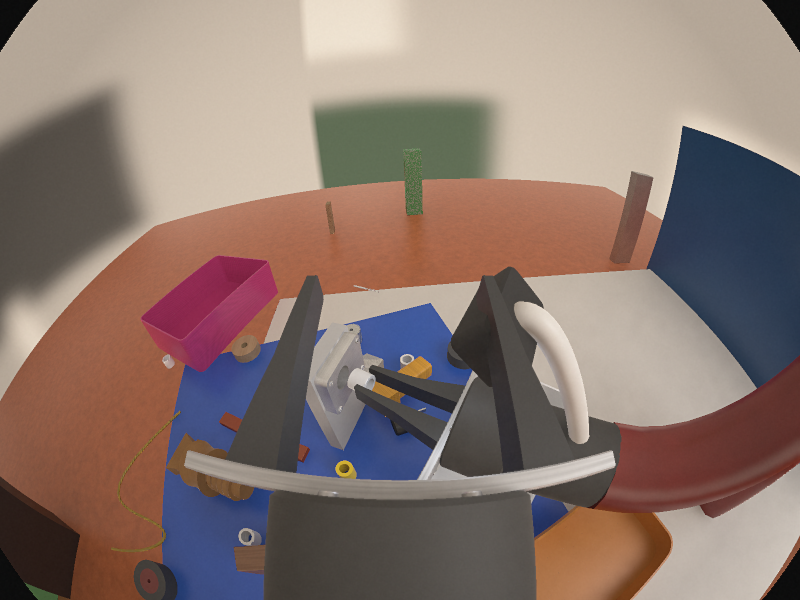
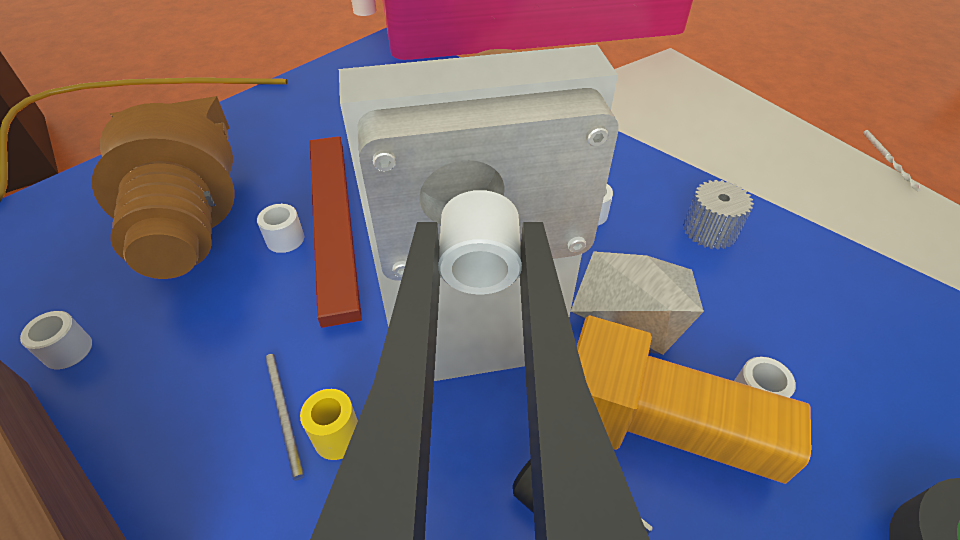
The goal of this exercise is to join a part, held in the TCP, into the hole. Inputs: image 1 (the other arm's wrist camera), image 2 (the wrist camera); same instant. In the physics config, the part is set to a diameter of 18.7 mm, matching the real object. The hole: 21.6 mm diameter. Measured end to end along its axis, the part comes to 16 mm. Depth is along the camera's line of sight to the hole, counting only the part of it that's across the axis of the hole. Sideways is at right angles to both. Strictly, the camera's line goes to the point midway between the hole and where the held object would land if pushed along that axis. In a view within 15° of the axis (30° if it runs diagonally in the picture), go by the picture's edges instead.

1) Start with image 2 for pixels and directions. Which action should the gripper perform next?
Tilt the part's back end 11 degrees right, pivoting on its leading end. Shift the part 3 mm left. Then push it straight in.
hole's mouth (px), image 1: (343, 377)
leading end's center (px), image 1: (354, 378)
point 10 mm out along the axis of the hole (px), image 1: (353, 380)
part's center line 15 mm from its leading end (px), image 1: (368, 385)
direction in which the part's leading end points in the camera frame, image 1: [-0.88, -0.27, 0.40]
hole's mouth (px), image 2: (462, 195)
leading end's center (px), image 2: (479, 219)
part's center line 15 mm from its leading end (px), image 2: (479, 266)
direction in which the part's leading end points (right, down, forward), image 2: [0.00, -0.76, 0.65]
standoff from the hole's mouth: 9 mm
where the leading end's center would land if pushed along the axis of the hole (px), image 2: (473, 195)
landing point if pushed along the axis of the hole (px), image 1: (344, 375)
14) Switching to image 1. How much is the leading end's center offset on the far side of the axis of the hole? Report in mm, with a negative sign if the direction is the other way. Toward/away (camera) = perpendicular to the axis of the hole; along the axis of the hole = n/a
2
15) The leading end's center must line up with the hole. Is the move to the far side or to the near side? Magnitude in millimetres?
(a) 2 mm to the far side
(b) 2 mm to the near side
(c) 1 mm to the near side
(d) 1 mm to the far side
b
